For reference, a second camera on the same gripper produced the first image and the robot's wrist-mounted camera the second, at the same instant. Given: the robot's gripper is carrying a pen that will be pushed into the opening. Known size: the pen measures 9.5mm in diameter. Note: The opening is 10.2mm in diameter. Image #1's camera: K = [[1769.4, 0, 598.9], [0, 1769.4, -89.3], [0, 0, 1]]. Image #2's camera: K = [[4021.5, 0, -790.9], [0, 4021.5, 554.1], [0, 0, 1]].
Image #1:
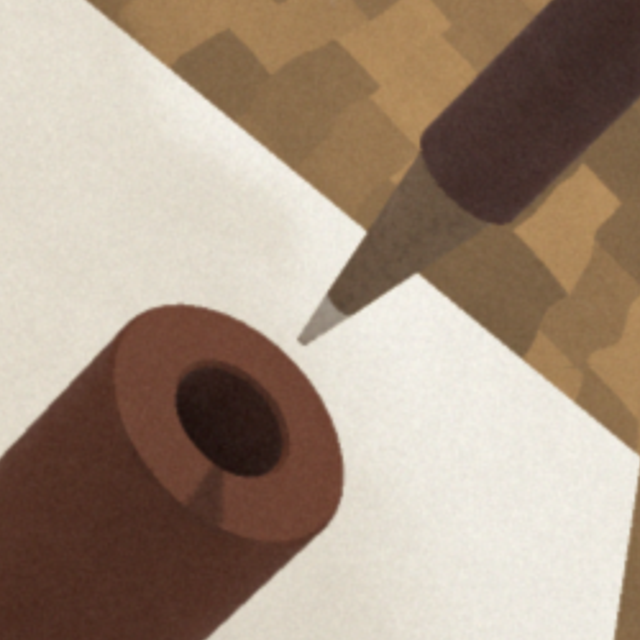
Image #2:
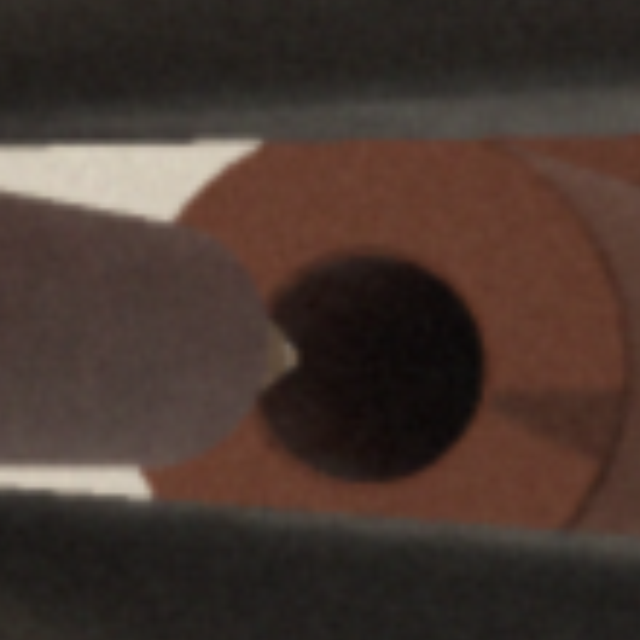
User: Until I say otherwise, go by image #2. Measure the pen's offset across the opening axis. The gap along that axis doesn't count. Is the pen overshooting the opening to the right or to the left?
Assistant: left
